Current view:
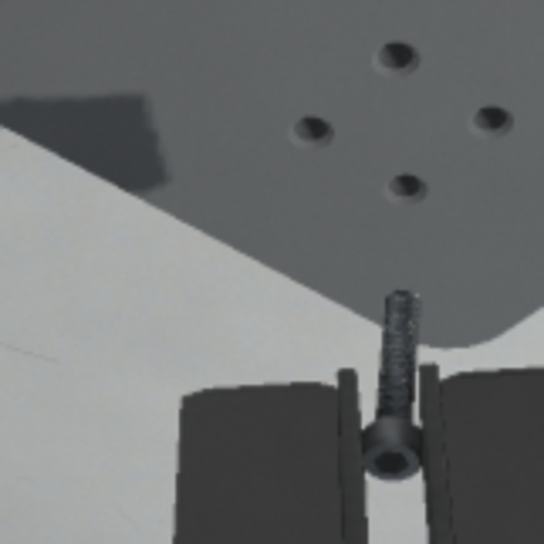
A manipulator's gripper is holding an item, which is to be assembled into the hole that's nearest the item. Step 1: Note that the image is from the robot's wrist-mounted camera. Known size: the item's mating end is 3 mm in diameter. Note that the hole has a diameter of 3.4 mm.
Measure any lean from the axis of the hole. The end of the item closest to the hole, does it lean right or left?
It leans right.

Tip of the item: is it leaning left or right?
Right.

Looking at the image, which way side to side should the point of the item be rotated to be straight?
Left

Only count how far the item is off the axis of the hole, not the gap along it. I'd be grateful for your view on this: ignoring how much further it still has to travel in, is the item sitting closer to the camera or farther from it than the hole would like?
farther

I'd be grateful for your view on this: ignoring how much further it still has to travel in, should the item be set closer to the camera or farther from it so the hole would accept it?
closer

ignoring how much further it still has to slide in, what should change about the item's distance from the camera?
make it closer

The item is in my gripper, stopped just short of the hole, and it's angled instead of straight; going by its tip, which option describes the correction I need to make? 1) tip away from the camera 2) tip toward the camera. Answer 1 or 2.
2

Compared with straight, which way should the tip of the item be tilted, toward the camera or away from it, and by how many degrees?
Toward the camera, 9°

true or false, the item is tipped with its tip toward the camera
false
